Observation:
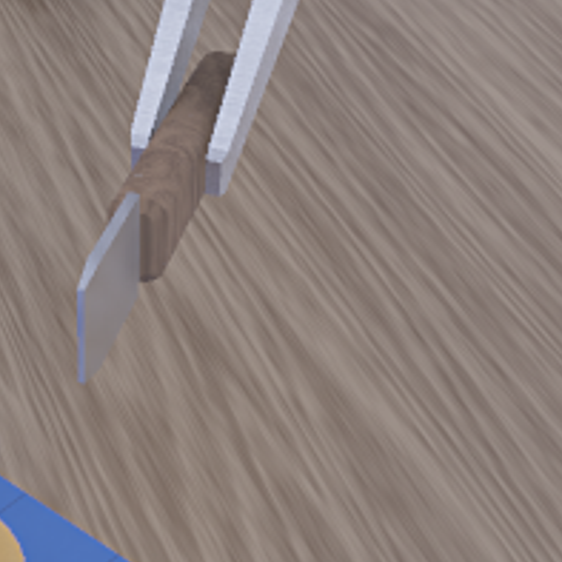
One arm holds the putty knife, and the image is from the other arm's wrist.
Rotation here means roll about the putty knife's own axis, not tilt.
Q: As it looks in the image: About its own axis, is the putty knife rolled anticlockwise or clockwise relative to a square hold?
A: anticlockwise

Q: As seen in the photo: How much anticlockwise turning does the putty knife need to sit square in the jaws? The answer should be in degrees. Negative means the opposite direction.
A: -7

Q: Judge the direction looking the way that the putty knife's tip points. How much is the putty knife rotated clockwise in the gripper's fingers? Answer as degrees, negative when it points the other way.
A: 7

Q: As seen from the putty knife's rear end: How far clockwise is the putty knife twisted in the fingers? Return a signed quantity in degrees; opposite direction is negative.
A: 7
